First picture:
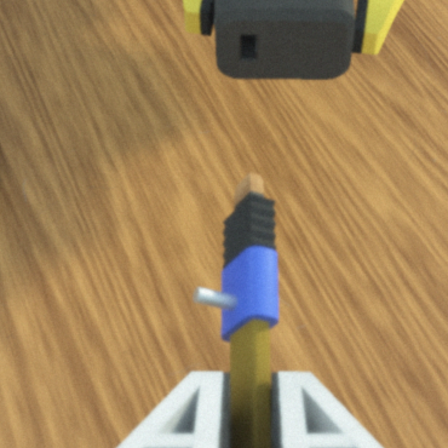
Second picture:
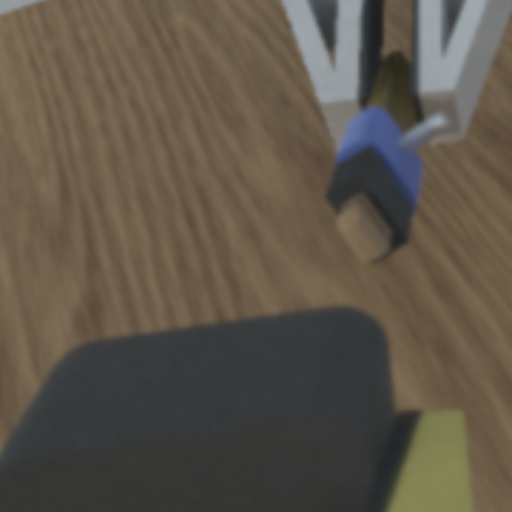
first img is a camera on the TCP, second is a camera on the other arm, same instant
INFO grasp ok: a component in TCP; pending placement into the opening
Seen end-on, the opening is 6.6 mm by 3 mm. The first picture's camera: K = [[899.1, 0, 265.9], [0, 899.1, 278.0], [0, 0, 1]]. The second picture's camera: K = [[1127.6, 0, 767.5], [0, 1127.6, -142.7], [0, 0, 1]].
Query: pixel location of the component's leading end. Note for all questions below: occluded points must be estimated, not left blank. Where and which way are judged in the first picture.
(248, 180)

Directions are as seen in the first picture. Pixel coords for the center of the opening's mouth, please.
(248, 48)

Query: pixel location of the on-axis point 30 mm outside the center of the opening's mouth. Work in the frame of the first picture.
(248, 173)

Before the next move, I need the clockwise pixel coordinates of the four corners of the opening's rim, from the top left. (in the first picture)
(240, 35), (256, 35), (256, 60), (241, 60)

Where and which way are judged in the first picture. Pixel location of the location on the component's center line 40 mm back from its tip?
(249, 390)

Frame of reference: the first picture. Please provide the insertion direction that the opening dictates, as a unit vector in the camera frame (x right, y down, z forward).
[-0.01, -0.87, 0.49]

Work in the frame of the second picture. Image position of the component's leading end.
(360, 244)

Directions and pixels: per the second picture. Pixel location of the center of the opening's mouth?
(317, 390)

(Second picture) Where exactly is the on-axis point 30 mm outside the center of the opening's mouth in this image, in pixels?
(359, 225)

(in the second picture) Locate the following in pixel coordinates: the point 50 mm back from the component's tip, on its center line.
(398, 99)

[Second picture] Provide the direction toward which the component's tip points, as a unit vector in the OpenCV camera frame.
[0.23, 0.12, -0.97]

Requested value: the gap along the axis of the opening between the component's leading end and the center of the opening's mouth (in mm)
29.9 mm

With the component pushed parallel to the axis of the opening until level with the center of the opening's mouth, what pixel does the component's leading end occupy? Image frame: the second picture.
(320, 412)

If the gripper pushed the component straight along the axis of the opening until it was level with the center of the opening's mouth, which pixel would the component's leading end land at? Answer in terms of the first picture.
(248, 56)

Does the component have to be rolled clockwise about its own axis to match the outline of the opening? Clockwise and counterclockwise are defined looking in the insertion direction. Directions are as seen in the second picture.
no

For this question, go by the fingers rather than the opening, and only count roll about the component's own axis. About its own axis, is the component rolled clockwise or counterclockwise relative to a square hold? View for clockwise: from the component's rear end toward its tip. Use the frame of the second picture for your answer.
clockwise

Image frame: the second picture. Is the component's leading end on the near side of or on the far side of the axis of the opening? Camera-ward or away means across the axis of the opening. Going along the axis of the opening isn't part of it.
far side

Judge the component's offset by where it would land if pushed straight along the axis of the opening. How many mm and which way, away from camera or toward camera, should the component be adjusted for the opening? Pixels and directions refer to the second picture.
2.1 mm toward the camera.

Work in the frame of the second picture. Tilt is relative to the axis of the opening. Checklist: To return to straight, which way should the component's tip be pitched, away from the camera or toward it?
The tip should be pitched 3° away from the camera.

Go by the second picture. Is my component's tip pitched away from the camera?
No.

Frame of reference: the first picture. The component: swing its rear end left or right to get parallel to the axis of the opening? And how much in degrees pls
0 degrees
